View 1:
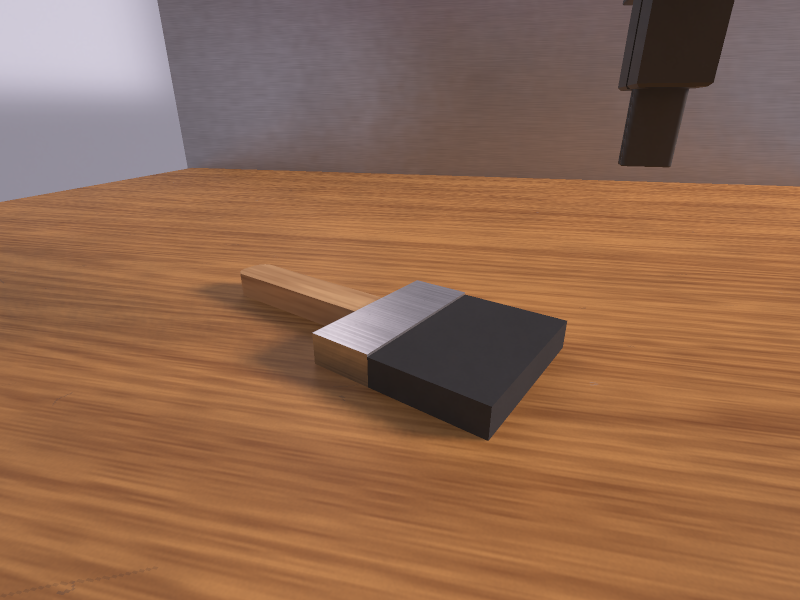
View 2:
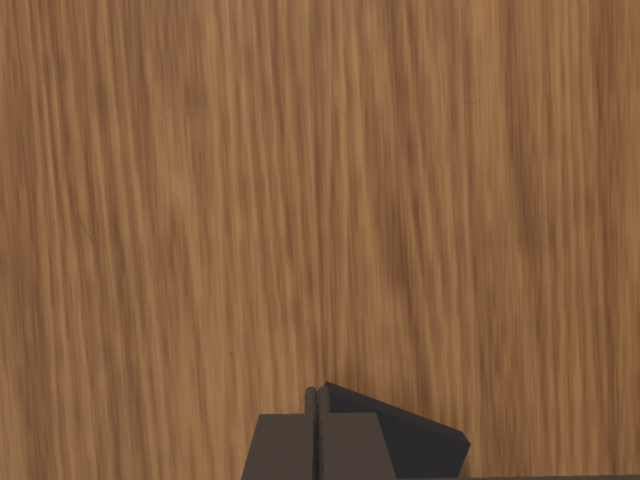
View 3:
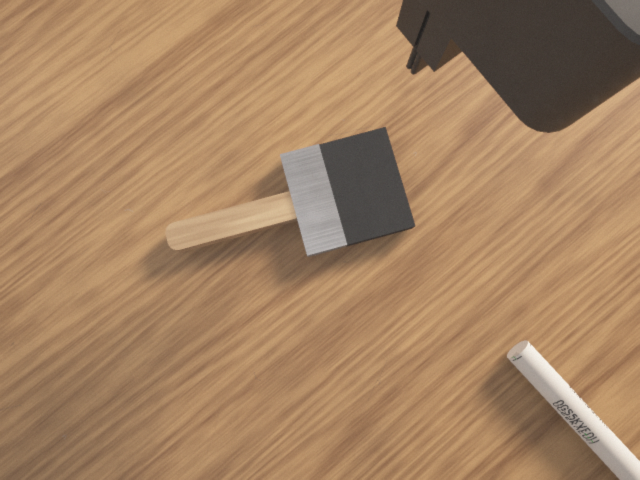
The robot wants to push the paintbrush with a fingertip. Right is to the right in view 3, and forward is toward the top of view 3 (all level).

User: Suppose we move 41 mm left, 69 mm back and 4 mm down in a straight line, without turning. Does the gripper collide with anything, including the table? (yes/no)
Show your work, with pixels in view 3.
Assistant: Path of the gripper's tip: (420, 62) to (343, 192)
Height above the table: 70 mm to 67 mm
Nothing is in the way.
Answer: no
